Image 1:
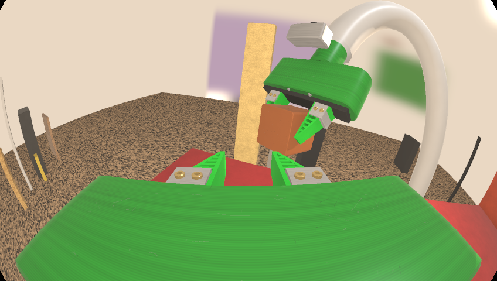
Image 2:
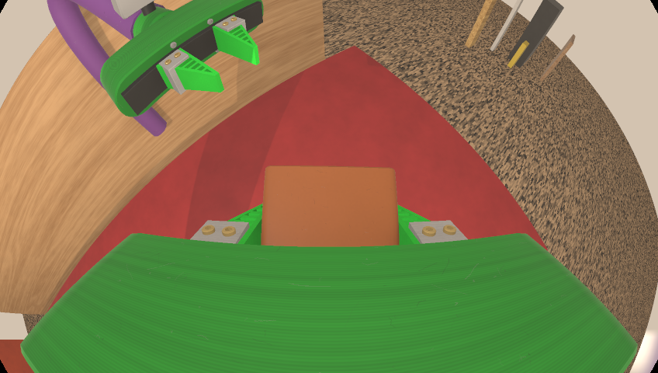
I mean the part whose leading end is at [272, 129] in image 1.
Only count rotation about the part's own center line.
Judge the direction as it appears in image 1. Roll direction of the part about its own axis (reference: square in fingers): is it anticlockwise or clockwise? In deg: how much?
Anticlockwise, 3°
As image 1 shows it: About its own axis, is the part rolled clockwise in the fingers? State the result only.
No
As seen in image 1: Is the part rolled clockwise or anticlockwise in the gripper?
Anticlockwise
